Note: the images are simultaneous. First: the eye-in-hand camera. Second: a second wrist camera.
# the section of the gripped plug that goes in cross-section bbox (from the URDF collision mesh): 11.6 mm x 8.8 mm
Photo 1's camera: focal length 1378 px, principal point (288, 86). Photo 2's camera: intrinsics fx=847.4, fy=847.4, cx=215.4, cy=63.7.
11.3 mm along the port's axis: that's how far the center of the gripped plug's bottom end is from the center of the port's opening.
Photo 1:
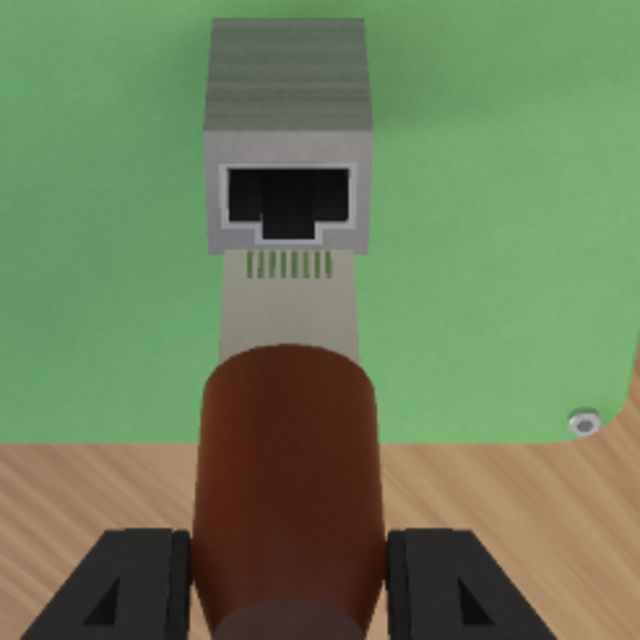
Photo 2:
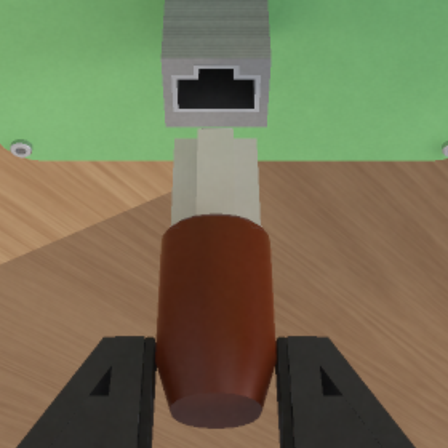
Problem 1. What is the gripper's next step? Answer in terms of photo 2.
It's lined up and straight, so push it straight in.
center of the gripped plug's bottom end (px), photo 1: (289, 274)
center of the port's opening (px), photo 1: (288, 195)
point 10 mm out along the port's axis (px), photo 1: (288, 264)
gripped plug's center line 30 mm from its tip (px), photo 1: (288, 553)
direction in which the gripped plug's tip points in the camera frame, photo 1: [0.00, -0.57, 0.82]
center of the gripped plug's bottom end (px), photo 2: (215, 151)
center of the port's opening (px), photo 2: (216, 94)
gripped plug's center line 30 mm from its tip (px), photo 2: (215, 350)
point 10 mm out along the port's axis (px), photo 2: (216, 145)
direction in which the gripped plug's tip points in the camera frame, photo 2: [0.00, -0.72, 0.70]
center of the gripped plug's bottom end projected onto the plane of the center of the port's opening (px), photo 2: (215, 93)
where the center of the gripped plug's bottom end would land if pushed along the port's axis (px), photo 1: (289, 195)
